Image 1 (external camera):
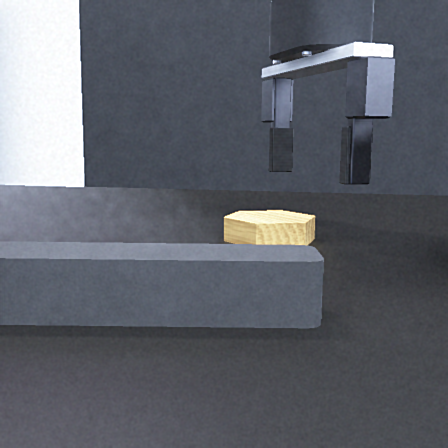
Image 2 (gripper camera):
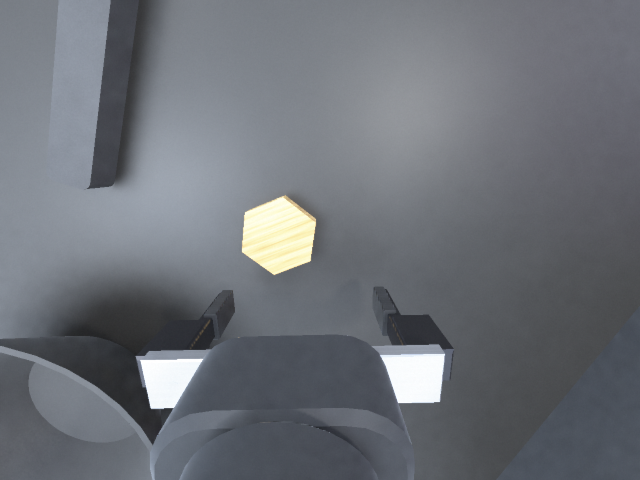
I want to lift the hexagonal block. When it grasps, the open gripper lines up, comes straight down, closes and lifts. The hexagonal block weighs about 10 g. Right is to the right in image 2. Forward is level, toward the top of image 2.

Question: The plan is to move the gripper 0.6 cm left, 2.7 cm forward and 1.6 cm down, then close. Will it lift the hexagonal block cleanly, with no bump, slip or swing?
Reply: No
